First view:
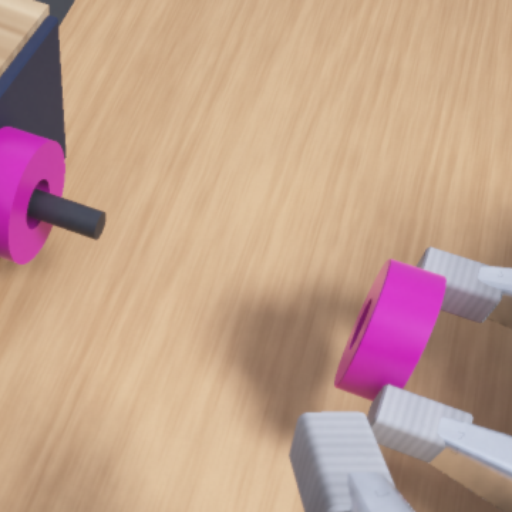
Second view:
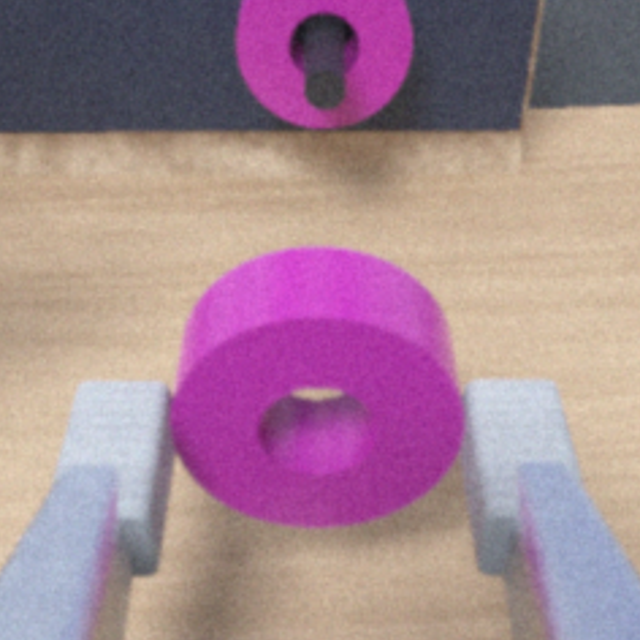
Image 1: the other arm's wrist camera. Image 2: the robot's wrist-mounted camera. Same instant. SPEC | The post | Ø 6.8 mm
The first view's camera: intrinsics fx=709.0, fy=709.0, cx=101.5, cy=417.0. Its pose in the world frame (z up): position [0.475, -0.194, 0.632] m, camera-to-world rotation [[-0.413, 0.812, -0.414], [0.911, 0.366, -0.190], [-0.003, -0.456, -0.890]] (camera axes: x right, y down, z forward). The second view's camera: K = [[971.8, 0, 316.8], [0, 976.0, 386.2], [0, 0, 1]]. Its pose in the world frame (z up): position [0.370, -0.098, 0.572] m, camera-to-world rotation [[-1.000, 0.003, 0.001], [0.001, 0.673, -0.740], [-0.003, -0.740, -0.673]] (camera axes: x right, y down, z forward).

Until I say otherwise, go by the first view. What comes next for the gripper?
It's lined up and straight, so guide it straight on.
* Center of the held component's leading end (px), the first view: (360, 324)
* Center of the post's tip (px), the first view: (100, 226)
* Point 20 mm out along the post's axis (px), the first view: (179, 253)
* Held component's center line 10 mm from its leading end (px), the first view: (405, 339)
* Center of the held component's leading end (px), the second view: (317, 358)
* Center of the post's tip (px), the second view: (325, 91)
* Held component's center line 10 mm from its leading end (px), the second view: (317, 421)
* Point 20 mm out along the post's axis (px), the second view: (326, 153)
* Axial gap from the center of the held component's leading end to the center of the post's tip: 63.6 mm
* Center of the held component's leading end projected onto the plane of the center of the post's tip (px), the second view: (316, 96)
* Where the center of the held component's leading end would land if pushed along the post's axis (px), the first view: (98, 232)
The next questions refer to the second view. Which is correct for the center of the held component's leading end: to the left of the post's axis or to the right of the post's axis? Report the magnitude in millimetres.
1.3 mm left
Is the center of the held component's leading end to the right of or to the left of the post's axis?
Left
